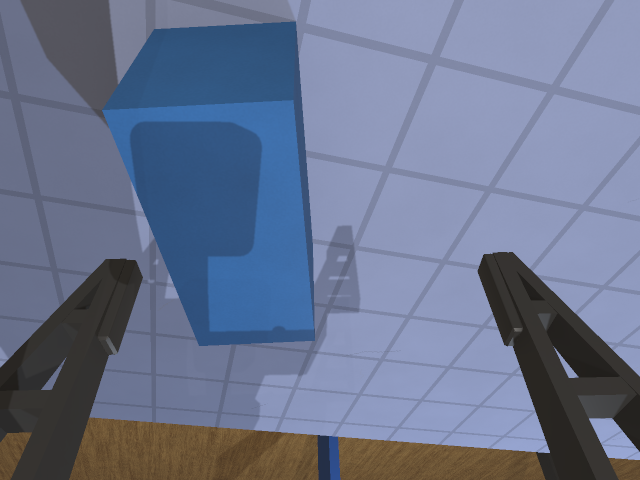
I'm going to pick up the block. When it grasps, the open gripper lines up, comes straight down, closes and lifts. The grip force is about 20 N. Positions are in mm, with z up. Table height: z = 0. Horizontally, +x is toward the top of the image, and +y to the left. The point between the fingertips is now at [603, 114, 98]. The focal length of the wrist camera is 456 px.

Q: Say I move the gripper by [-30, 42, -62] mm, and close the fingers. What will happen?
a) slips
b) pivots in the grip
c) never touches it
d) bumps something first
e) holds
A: d

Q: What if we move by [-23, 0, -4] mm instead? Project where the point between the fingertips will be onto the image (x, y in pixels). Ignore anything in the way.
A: [312, 312]

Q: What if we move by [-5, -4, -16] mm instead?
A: [326, 232]

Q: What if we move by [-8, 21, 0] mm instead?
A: [219, 289]

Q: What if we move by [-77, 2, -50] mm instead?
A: [308, 300]

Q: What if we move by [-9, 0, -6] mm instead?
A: [311, 270]

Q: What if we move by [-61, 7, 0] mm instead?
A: [291, 396]

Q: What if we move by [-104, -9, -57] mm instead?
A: [332, 325]
